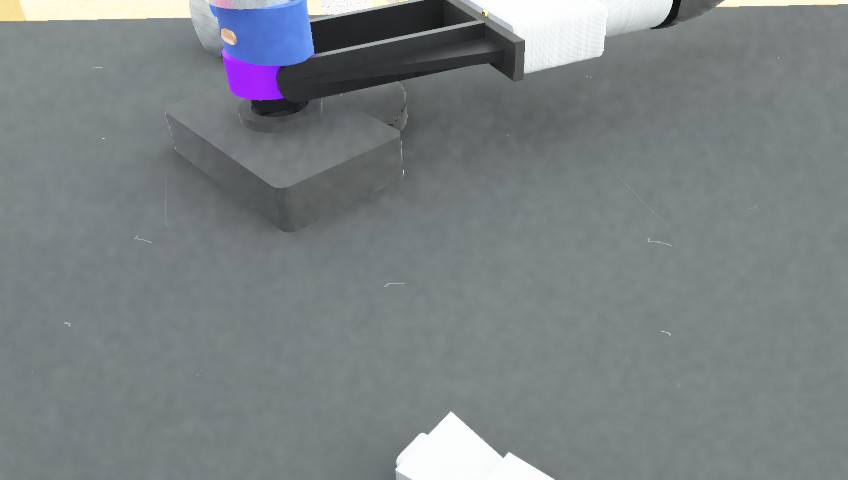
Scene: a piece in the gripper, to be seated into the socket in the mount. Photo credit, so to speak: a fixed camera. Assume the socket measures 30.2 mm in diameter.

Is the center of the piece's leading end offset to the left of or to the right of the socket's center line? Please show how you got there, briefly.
Tip at (277, 101), socket at (279, 104)
Gap along the axis ≈ 5.7 mm
Pushed straight in, it lands at (279, 111)
Its miss has a component of 1.9 px left
Scale that way ≈ 1.94 px/mm
Offset = 1.9 / 1.94 = 1.0 mm
Answer: Left

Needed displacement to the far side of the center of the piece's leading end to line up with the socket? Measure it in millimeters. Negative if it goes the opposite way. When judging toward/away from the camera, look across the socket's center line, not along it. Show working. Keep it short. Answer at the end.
Tip at (277, 101), socket at (279, 104)
Gap along the axis ≈ 5.7 mm
Pushed straight in, it lands at (279, 111)
Its miss has a component of 7.1 px to the near side
Scale that way ≈ 0.82 px/mm
Offset = 7.1 / 0.82 = 8.7 mm
Answer: +8.7
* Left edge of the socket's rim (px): (251, 108)
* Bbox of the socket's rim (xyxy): [251, 91, 308, 116]
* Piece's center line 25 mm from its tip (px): (269, 54)
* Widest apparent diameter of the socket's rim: 58 px
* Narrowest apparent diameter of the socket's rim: 24 px
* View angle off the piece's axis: 66°
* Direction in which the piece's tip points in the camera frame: [0.04, 0.80, 0.59]
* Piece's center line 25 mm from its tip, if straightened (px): (269, 54)
